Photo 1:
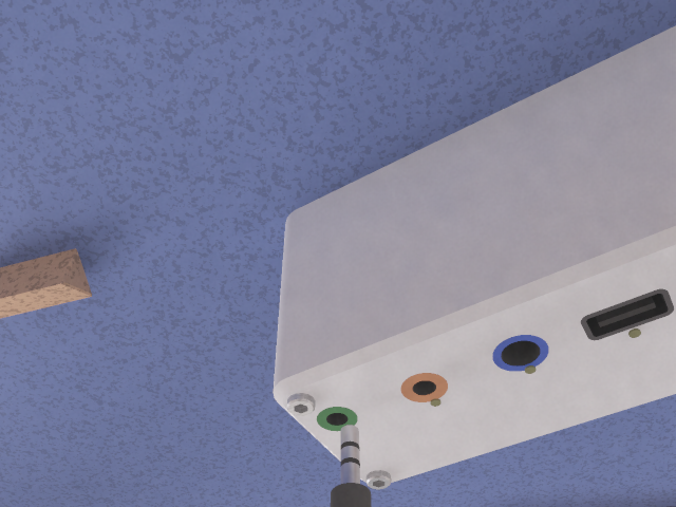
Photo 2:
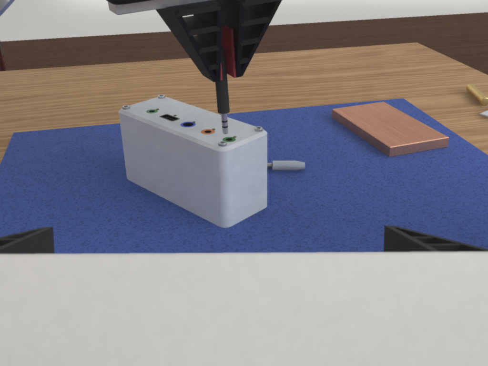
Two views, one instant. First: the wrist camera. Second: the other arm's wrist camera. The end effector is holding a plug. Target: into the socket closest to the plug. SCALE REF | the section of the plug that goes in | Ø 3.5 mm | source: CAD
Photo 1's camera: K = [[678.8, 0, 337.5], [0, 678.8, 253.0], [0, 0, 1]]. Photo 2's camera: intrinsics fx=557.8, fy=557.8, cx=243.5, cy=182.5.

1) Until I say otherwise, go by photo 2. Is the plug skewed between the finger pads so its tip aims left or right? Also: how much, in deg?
0°
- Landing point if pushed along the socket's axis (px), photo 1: [349, 414]

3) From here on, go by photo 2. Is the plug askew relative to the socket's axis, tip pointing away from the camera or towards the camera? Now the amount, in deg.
Away, 1°

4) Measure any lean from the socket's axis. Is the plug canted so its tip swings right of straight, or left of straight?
Right
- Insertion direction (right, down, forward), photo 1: [-0.01, -0.66, 0.75]

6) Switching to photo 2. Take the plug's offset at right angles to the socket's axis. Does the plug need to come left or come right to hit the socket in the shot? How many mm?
Right, 2.0 mm
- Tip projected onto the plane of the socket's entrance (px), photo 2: [225, 138]
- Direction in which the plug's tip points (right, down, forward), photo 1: [0.00, -0.62, 0.78]
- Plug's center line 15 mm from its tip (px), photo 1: [350, 499]
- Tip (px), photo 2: [225, 133]
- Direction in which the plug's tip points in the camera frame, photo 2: [0.06, 0.88, 0.47]
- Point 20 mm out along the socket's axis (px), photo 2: [228, 108]
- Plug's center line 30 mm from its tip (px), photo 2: [221, 85]
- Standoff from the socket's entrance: 3.3 mm
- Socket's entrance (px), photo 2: [229, 139]
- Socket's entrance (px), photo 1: [337, 419]
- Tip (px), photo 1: [349, 428]

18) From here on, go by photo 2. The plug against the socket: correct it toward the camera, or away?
toward the camera

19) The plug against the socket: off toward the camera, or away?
away

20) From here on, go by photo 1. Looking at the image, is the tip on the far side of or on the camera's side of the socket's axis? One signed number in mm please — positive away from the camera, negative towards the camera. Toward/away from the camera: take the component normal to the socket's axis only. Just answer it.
-1.5

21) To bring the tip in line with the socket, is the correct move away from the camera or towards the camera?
Away

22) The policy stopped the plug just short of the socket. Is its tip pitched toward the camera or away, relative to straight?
Its tip is pitched away from the camera.

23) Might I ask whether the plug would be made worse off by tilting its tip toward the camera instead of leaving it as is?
No
